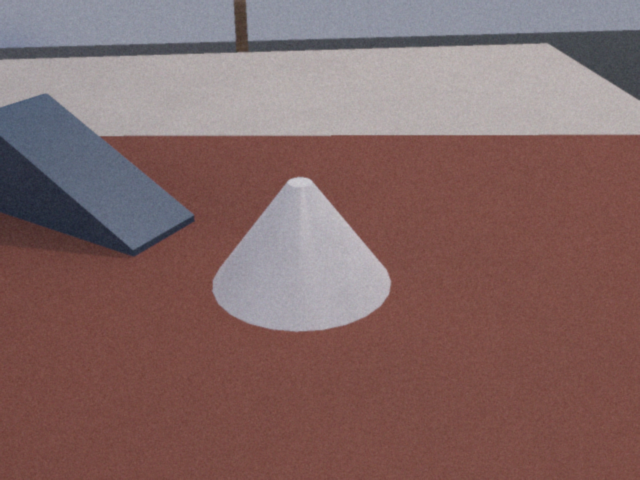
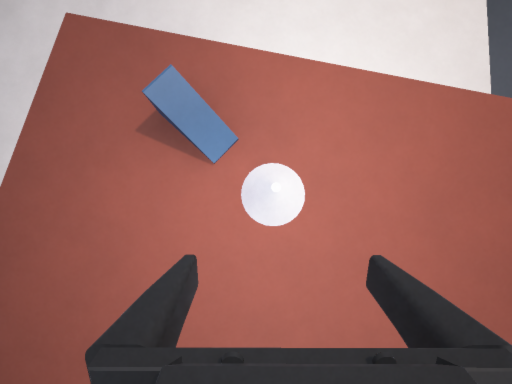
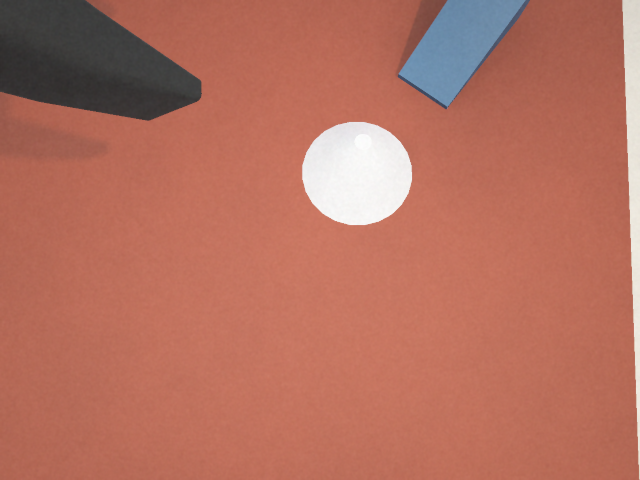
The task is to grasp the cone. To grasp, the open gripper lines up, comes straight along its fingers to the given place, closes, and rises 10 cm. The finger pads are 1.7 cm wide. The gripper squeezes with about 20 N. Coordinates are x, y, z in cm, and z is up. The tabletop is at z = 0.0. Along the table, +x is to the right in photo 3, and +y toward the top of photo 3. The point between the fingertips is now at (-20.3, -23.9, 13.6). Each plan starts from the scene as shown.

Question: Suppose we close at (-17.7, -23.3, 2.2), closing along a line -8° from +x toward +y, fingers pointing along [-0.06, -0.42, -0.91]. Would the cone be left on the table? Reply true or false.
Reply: true

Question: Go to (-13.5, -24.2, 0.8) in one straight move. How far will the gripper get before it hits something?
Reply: All the way

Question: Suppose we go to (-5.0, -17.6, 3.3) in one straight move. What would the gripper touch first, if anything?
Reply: The plastic wedge

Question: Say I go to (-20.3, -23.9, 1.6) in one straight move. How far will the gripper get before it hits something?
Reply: All the way
